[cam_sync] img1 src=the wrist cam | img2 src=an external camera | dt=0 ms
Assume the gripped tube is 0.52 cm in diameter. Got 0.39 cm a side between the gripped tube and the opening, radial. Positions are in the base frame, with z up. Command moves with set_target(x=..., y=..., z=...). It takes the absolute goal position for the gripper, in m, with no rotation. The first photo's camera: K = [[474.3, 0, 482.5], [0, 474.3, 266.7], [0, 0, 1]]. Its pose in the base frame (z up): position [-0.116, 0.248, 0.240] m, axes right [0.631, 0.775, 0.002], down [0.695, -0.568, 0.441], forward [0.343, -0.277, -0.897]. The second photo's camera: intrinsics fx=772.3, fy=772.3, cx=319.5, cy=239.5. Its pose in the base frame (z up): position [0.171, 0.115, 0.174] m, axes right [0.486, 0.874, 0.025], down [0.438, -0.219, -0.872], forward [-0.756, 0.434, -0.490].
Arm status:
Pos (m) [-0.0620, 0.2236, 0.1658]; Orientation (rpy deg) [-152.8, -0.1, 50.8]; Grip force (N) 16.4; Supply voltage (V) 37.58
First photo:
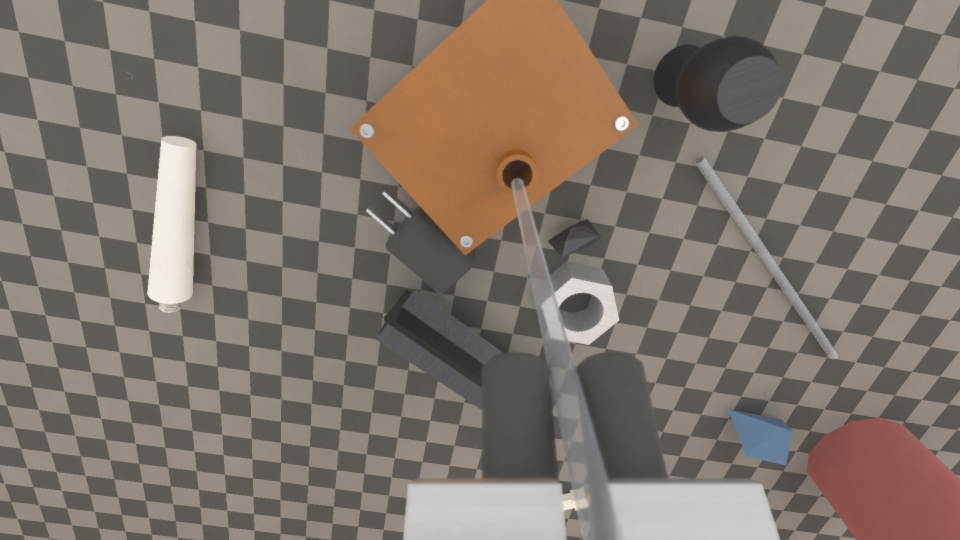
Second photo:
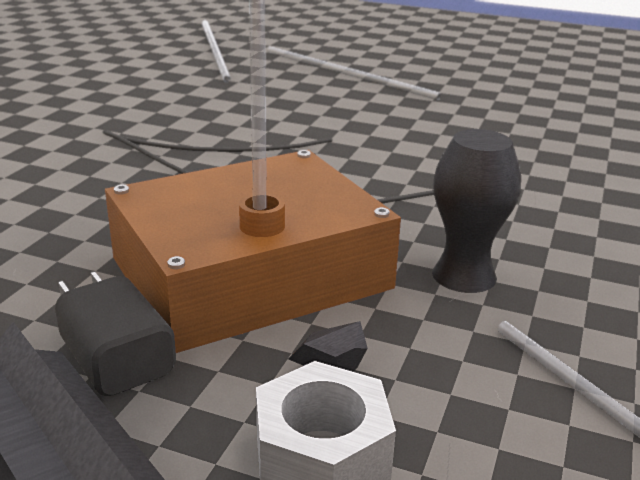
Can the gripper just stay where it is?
set_target(x=-0.0620, y=0.2236, z=0.1658)
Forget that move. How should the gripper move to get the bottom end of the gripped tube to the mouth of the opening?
set_target(x=-0.0650, y=0.2259, z=0.1656)
